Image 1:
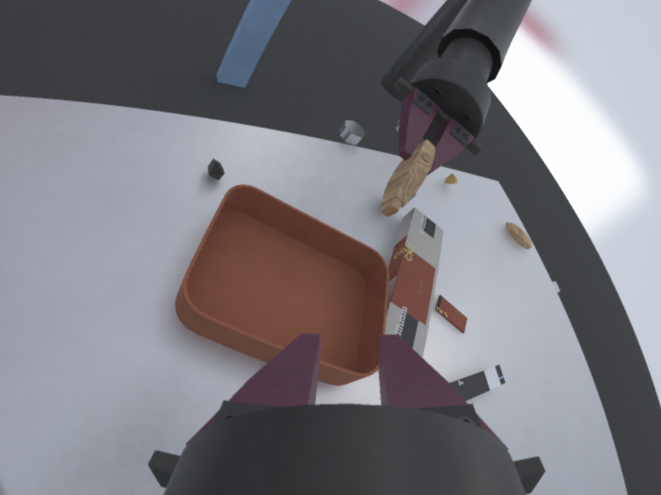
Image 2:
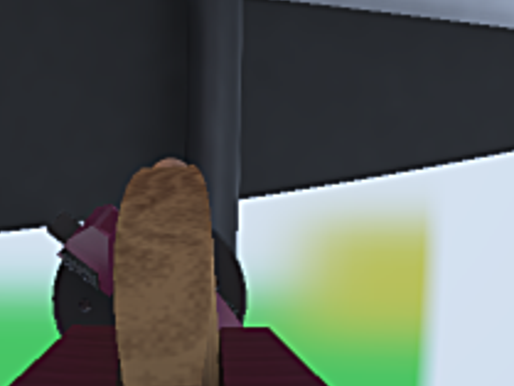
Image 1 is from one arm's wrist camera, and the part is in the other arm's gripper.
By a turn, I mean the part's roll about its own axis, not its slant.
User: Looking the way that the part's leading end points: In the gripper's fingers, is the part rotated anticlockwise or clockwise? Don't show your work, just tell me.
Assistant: Anticlockwise
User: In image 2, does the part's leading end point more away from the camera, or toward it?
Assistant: Away
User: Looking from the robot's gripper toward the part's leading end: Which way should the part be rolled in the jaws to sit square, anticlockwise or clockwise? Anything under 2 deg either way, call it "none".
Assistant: Clockwise
